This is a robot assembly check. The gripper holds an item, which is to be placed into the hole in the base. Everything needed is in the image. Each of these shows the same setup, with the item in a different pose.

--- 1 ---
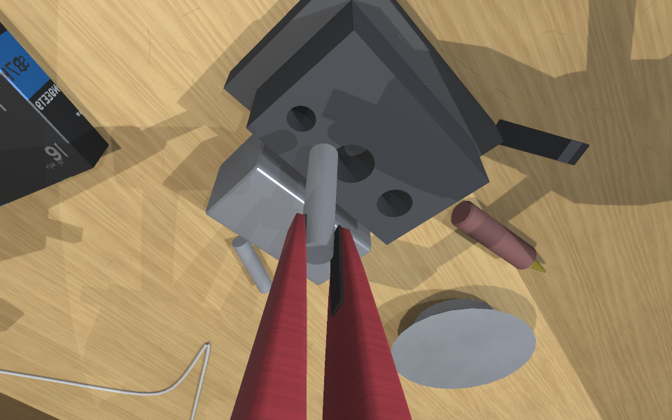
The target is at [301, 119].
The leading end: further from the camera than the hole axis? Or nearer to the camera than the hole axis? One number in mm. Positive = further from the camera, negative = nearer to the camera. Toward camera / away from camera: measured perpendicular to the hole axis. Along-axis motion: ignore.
2.6
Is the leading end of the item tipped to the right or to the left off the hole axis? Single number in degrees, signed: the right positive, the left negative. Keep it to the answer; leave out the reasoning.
1.2
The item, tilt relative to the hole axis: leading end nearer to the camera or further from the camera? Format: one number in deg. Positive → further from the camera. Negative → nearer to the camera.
-5.2
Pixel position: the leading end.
[323, 154]
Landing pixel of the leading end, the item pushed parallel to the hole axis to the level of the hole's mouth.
[324, 127]

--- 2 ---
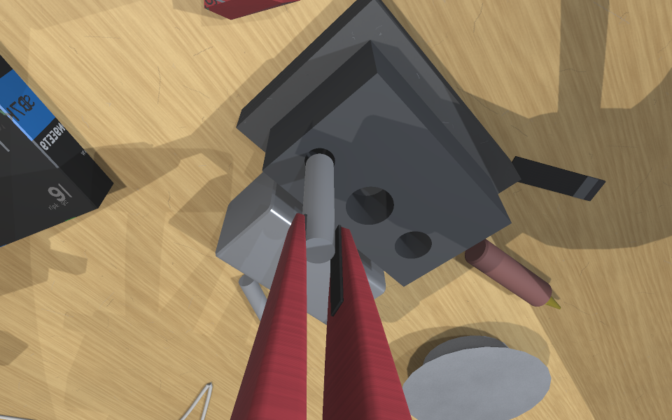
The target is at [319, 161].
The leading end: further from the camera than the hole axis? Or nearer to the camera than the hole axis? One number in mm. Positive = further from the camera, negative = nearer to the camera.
0.0
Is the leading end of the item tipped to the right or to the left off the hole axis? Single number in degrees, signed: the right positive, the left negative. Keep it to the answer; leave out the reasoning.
0.0
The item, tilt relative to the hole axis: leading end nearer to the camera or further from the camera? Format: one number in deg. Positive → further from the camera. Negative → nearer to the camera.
0.0
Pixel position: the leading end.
[319, 165]
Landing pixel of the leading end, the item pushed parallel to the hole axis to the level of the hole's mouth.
[319, 161]

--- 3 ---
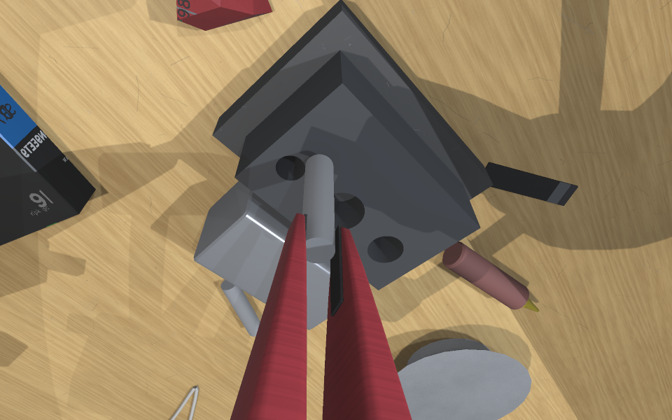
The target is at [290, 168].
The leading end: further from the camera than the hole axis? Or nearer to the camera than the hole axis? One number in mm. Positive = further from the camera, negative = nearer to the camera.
-5.0
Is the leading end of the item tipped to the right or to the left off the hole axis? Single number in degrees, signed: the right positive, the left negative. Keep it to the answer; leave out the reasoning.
0.0
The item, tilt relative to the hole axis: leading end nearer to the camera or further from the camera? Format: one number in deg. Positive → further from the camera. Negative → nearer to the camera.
0.0
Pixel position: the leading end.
[319, 166]
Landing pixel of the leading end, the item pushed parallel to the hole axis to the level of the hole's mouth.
[319, 158]

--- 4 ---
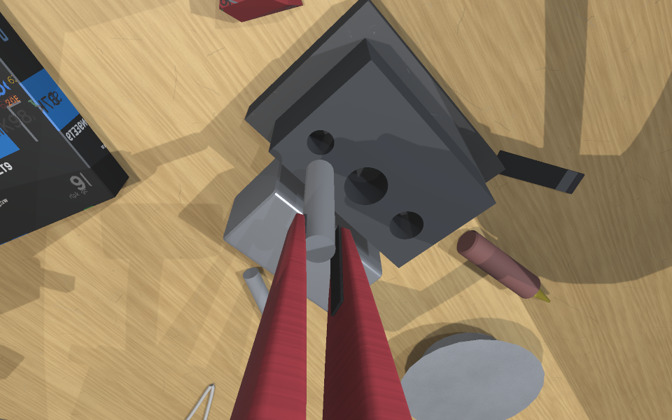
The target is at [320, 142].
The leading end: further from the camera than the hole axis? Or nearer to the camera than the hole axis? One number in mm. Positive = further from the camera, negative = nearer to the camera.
0.0
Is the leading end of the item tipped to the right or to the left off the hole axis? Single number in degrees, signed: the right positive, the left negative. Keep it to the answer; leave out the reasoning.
0.1
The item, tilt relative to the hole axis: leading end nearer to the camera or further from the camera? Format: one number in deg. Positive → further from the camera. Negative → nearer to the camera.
-0.2
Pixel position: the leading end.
[319, 171]
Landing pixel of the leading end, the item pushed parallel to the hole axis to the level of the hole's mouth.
[320, 142]

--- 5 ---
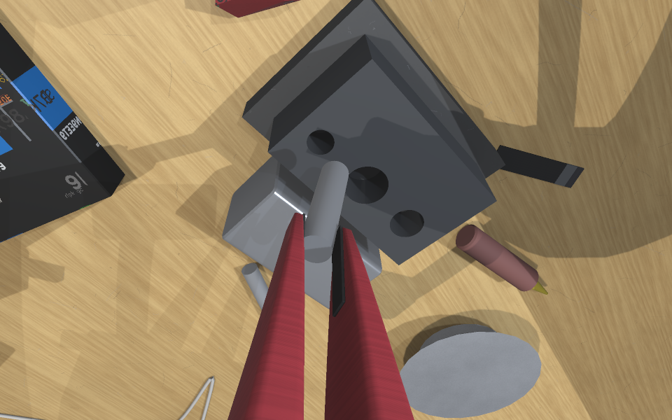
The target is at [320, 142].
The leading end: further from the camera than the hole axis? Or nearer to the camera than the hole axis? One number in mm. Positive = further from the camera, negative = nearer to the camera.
0.8
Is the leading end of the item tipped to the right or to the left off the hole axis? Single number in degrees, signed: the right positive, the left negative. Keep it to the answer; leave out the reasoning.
9.0
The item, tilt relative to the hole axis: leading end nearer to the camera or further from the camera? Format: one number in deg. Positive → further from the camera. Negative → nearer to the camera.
2.2
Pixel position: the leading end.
[335, 173]
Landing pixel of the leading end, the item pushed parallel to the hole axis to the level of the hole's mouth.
[333, 144]

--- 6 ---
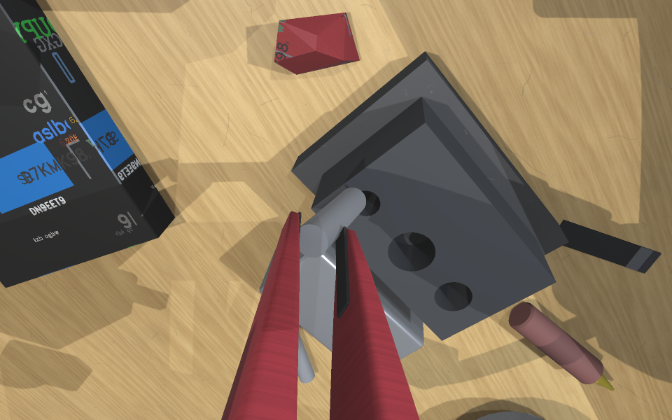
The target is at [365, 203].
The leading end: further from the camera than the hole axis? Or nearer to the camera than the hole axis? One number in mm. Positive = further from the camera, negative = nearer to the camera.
-3.4
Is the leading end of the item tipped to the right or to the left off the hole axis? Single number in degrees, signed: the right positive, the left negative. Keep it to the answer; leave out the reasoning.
11.9
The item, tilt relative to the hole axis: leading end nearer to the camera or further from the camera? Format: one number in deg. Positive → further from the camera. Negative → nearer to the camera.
11.2
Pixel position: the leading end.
[353, 200]
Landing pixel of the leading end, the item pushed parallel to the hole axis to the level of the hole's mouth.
[354, 193]

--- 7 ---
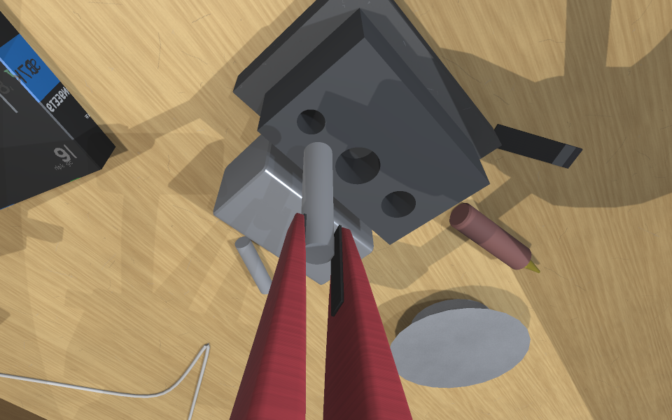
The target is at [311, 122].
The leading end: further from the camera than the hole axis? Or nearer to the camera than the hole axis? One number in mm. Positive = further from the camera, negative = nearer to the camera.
-1.0
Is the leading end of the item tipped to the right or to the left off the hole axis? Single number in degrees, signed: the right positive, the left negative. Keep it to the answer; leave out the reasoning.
-0.7
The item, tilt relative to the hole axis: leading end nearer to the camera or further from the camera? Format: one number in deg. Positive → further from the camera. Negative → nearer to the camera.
-6.5
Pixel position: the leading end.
[318, 153]
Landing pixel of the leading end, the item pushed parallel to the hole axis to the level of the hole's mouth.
[318, 120]

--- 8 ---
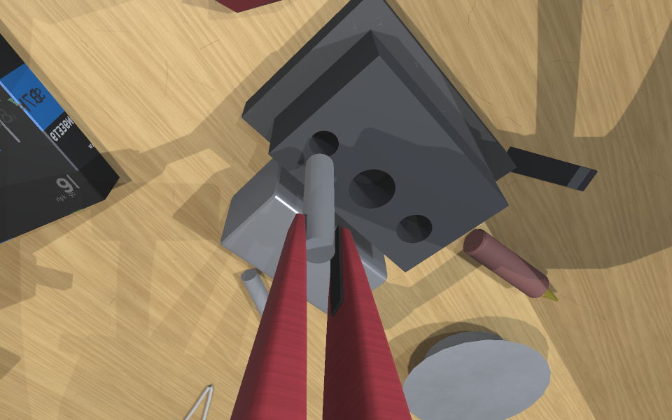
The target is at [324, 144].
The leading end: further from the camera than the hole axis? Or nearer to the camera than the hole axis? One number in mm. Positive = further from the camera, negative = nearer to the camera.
2.0
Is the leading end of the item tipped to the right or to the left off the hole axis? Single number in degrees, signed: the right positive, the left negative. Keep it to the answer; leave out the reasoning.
0.9
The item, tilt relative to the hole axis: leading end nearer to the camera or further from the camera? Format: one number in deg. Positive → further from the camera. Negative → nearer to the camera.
-2.5
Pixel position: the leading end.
[319, 165]
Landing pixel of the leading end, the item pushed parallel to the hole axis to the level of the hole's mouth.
[319, 149]
